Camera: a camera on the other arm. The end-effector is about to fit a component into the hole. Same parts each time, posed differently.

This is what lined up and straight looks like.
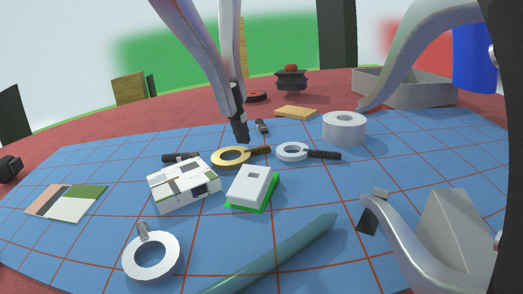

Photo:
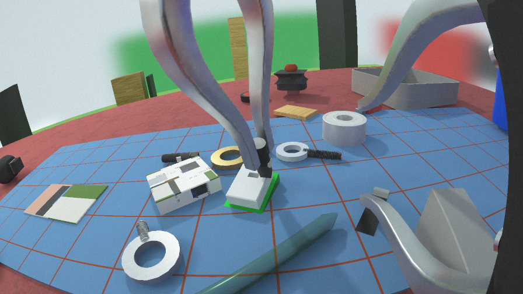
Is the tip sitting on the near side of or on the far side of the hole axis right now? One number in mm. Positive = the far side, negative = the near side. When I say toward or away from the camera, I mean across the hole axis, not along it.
-4.2
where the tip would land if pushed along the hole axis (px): (266, 176)
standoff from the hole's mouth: 0.9 mm

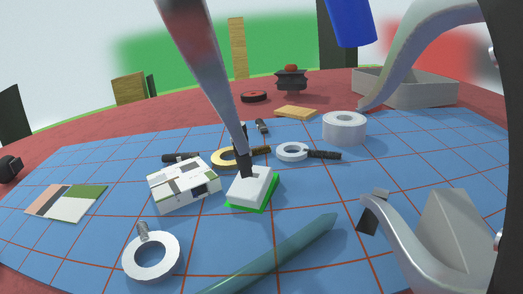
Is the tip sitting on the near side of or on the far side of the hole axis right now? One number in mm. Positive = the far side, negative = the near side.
-5.6
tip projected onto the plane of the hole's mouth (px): (249, 182)
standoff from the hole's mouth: 6.9 mm

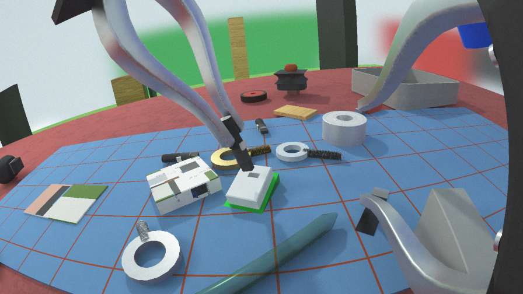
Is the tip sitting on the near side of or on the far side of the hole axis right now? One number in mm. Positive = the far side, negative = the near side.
-2.8
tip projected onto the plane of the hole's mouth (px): (251, 178)
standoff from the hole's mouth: 8.7 mm
